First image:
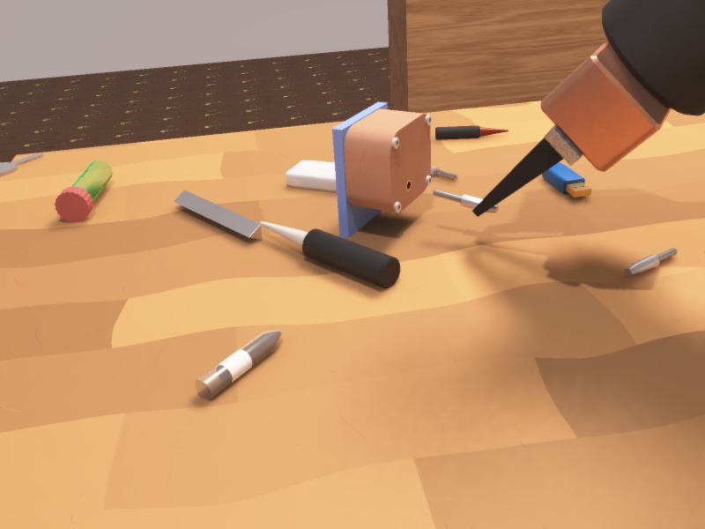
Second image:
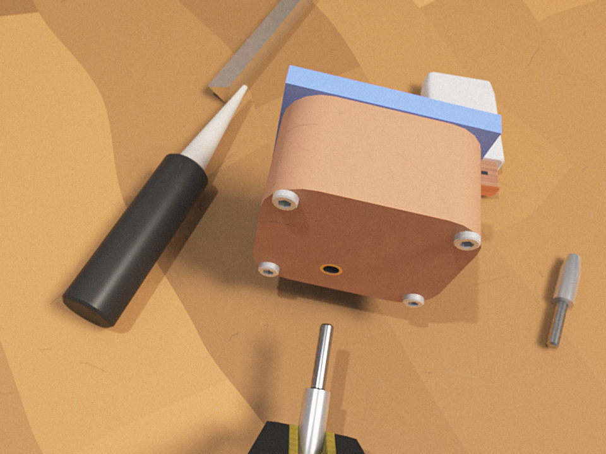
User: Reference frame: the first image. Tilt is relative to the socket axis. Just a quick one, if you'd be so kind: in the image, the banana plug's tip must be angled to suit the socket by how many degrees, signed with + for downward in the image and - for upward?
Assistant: +6.0°
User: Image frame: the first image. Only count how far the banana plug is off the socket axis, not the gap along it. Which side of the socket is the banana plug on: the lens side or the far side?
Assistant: the far side
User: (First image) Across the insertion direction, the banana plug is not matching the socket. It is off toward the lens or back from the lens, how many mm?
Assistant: Back from the lens, 2.6 mm.
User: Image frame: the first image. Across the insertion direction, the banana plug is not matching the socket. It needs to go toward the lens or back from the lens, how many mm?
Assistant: Toward the lens, 2.6 mm.
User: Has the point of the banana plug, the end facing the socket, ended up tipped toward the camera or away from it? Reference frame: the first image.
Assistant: Toward the camera
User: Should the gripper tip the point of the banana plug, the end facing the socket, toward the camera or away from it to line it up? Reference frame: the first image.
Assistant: Away from it
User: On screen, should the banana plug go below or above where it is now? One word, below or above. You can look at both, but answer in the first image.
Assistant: above
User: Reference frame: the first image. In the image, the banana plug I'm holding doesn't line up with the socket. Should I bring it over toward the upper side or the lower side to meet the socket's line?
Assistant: upper
